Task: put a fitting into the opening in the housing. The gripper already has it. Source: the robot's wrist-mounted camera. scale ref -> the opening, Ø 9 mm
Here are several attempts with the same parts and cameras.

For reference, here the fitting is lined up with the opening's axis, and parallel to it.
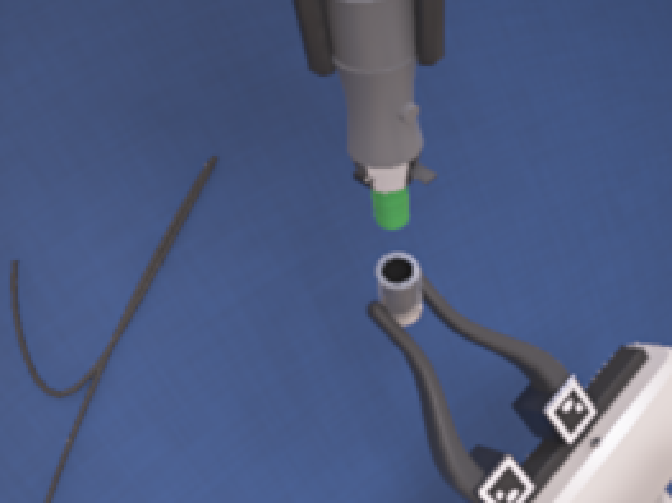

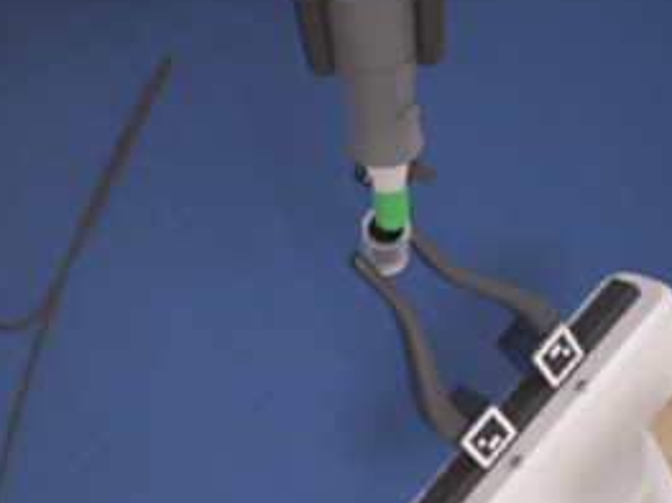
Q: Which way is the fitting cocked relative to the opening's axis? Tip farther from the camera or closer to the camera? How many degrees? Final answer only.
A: 15° closer

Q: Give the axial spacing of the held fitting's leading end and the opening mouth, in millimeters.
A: 5.3

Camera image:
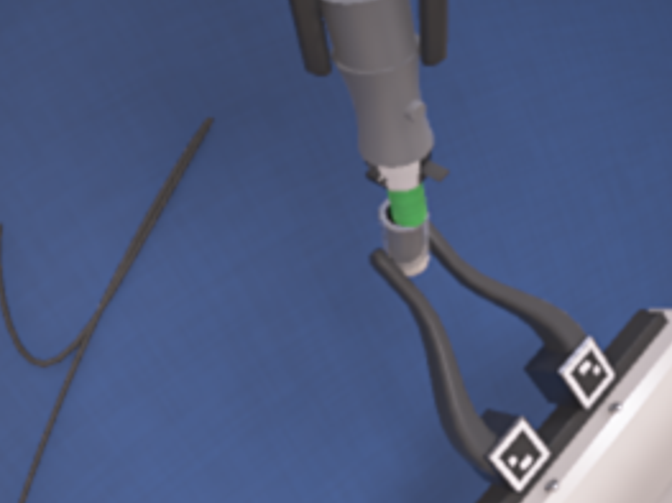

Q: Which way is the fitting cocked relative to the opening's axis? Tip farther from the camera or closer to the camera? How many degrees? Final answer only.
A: 0°

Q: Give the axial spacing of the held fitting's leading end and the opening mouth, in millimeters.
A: 7.2

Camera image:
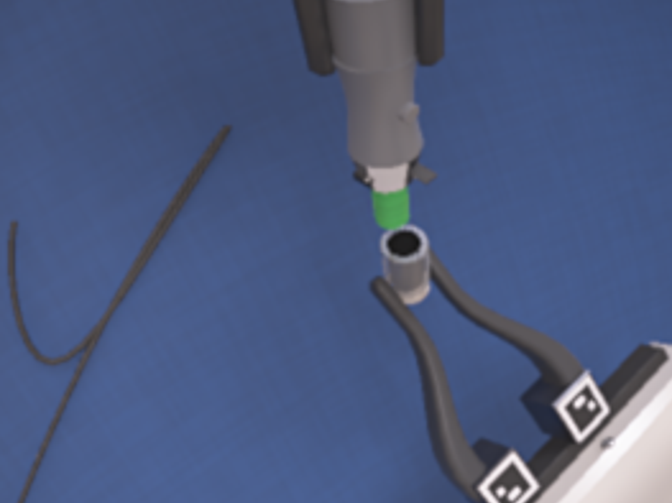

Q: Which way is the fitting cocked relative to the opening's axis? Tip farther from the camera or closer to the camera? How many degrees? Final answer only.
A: 0°

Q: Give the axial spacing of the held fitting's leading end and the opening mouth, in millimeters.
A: 11.6

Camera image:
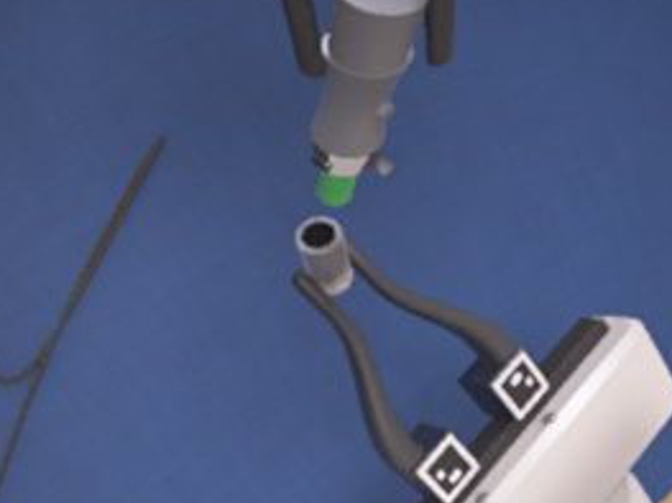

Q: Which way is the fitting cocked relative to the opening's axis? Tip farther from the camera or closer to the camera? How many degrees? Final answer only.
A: 11° farther

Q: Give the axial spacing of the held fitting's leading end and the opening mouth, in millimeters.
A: 12.3

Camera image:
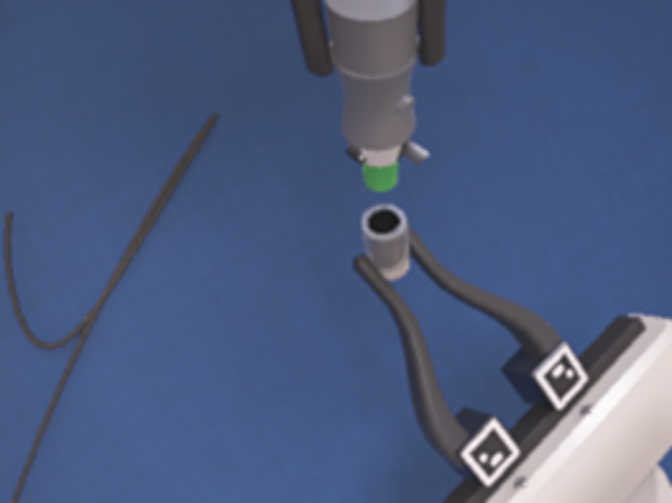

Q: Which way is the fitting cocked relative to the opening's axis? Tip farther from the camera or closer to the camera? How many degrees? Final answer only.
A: 11° farther

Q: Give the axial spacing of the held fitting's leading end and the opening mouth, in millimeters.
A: 17.7

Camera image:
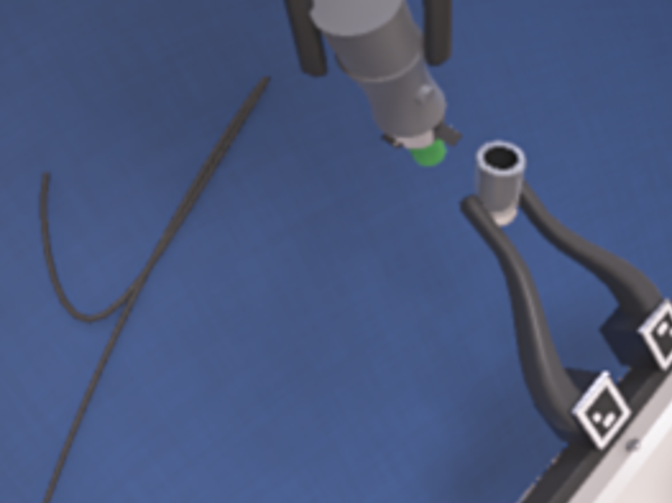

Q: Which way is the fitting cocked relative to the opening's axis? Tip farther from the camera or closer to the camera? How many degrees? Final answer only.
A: 21° farther

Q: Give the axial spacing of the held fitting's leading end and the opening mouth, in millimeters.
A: 2.8

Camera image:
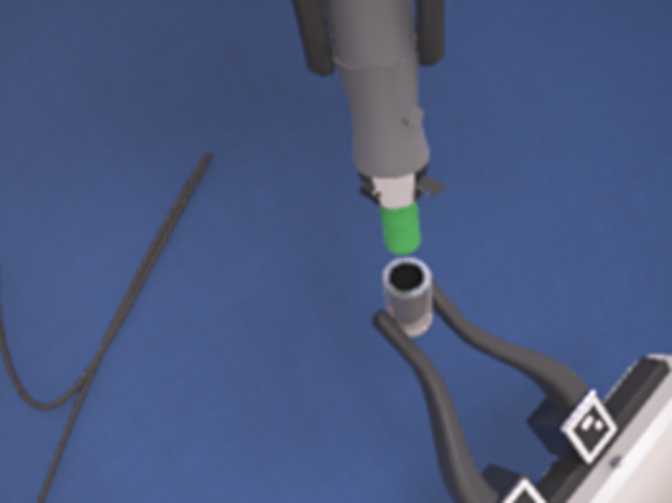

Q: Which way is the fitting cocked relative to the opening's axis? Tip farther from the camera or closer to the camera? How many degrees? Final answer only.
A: 9° closer

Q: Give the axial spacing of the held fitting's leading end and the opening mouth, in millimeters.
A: 11.9
